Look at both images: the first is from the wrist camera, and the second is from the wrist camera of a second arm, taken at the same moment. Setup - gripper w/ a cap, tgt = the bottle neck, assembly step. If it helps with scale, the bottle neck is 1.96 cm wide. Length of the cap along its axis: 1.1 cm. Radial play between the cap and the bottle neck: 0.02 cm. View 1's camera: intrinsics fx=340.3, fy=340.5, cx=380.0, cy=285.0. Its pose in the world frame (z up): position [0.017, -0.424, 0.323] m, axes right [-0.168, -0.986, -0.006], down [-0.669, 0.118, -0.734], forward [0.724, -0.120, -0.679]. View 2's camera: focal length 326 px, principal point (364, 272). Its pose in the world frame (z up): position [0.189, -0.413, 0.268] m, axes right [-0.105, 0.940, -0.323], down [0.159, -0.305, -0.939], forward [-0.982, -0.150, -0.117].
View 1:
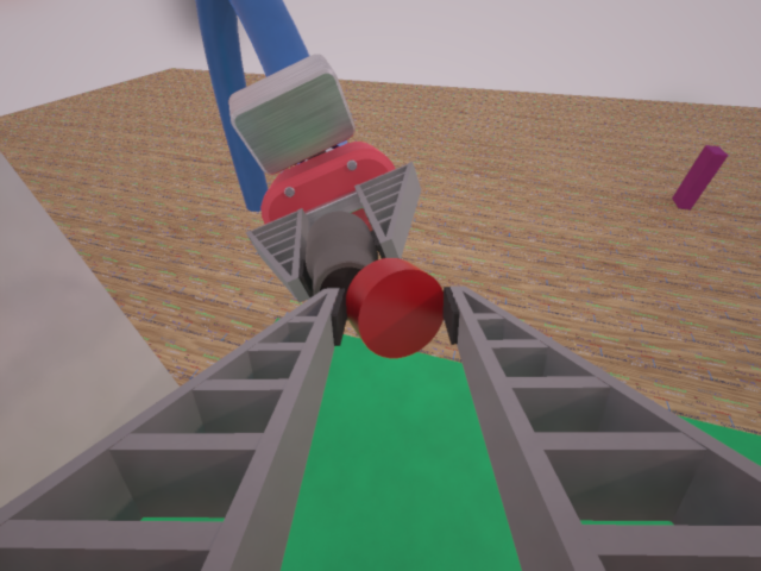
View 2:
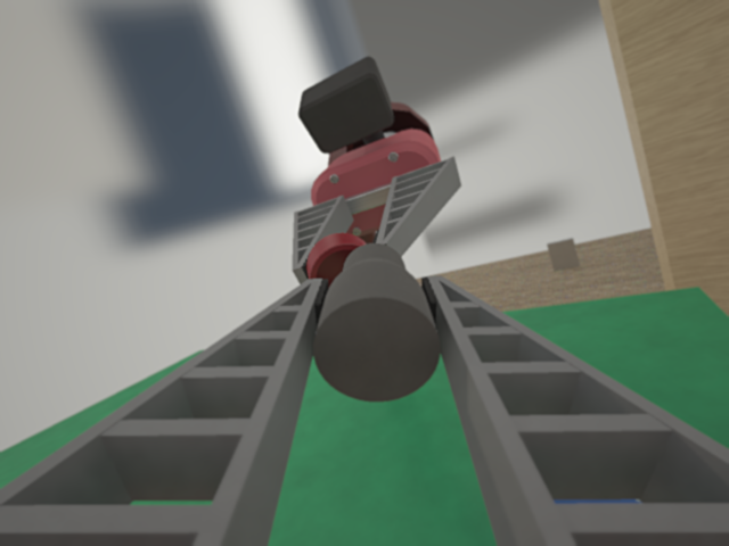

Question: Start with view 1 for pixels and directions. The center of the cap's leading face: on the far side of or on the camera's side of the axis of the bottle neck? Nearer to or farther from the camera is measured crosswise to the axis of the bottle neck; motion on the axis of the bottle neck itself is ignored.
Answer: Far side
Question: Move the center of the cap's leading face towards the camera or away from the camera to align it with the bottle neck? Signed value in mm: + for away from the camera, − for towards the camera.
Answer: -2.3
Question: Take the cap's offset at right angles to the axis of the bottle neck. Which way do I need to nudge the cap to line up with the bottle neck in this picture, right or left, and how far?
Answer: Left, 10.0 mm
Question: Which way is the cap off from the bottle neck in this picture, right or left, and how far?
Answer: Right, 10.0 mm
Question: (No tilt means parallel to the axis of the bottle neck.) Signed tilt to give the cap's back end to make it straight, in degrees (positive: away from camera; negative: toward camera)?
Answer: +4°
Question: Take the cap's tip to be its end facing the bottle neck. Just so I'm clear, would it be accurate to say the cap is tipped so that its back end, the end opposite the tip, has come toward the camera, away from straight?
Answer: Yes
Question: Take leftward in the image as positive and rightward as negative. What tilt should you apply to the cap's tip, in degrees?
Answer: -14°
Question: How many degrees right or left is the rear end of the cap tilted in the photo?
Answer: 14° right.
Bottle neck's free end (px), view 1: (348, 292)
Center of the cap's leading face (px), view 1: (386, 299)
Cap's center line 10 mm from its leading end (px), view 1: (402, 313)
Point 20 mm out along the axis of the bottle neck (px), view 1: (354, 332)
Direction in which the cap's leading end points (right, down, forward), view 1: [-0.37, -0.32, 0.87]
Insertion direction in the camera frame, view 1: [-0.16, -0.46, 0.87]
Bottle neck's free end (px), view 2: (374, 272)
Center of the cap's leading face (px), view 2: (345, 277)
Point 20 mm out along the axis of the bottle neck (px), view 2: (373, 251)
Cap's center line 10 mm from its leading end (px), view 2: (340, 265)
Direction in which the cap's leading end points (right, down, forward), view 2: [0.23, 0.41, -0.88]
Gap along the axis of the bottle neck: 5.4 mm
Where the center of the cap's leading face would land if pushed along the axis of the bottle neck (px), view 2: (344, 284)
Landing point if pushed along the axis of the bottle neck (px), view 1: (383, 290)
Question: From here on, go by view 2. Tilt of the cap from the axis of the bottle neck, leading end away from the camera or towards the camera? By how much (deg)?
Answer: 0 degrees
